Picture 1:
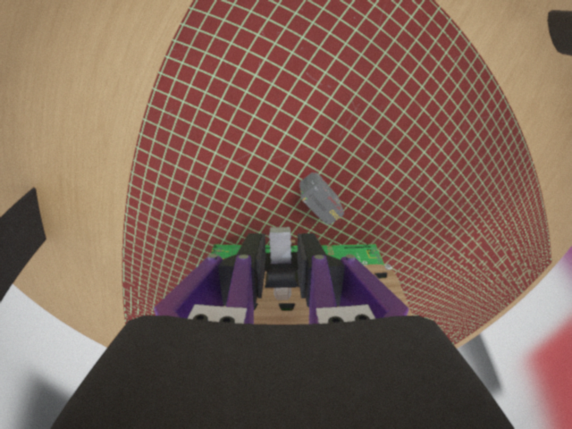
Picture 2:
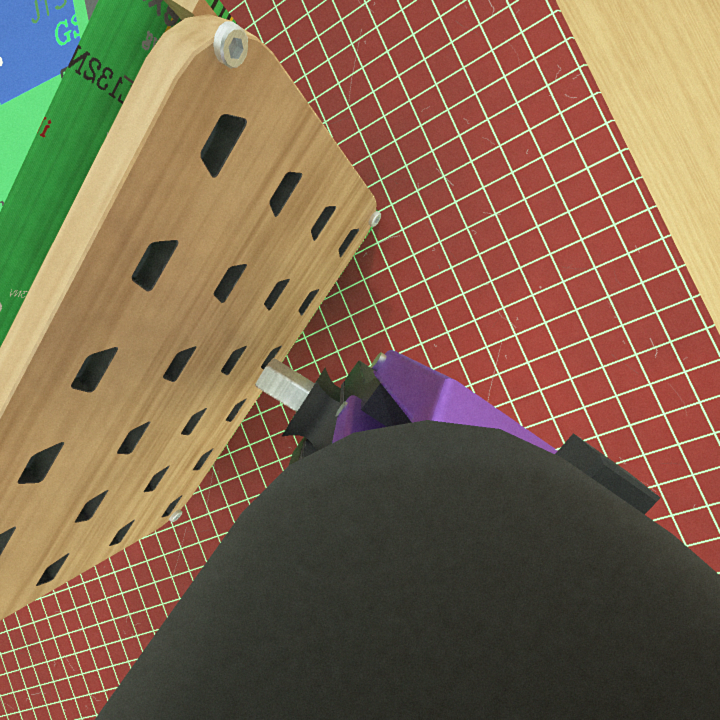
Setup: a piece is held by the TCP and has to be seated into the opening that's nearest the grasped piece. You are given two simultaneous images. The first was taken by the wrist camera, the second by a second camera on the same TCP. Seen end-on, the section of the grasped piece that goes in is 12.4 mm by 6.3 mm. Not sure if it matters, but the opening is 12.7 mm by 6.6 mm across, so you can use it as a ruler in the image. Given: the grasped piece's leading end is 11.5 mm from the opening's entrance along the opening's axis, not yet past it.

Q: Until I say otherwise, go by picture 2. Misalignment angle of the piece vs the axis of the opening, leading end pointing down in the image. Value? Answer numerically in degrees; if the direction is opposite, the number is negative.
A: +8

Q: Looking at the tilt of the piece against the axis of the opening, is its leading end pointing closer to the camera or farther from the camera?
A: closer
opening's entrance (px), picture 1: (286, 307)
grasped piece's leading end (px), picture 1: (282, 297)
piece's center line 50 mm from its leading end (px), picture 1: (280, 234)
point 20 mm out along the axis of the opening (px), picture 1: (287, 291)
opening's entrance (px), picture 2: (232, 360)
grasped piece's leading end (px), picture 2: (262, 373)
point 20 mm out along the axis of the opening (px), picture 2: (274, 396)
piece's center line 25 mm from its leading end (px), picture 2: (324, 412)
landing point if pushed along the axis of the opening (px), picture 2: (238, 353)
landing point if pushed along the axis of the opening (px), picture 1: (282, 305)

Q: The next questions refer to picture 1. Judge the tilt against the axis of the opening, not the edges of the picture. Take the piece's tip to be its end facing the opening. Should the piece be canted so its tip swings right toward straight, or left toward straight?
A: Left

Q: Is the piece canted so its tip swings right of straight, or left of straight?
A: Right
